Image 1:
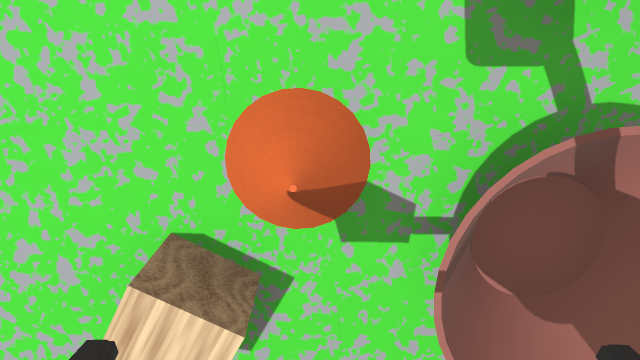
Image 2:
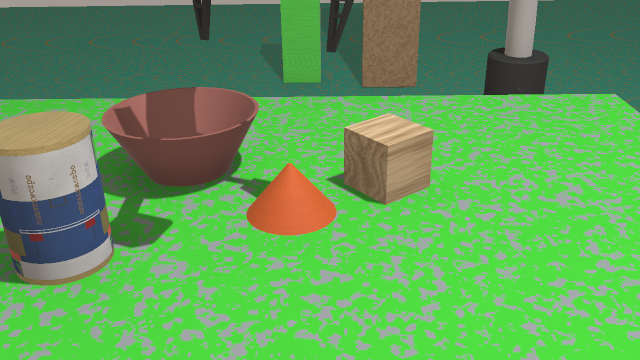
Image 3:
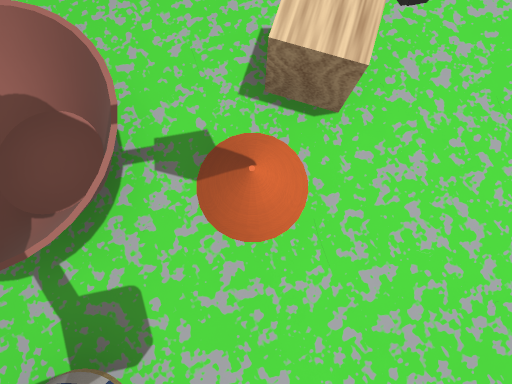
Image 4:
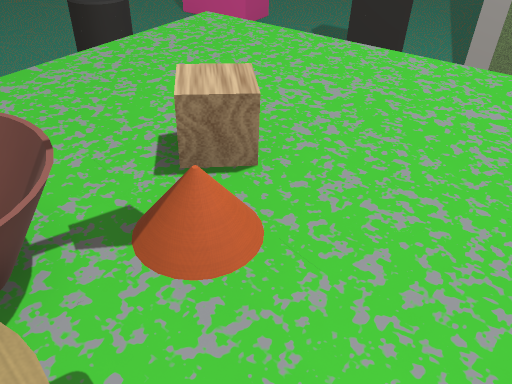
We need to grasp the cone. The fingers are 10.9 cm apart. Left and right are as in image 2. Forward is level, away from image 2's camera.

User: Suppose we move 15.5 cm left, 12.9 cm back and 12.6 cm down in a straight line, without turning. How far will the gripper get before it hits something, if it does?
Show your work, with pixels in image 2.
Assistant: Path of the gripper's tip: [265, 45] to [43, 269]
Height above the table: 14.7 cm to 2.1 cm
After 13.5 cm, a finger hits the can at [82, 153].
Answer: About 13.5 cm
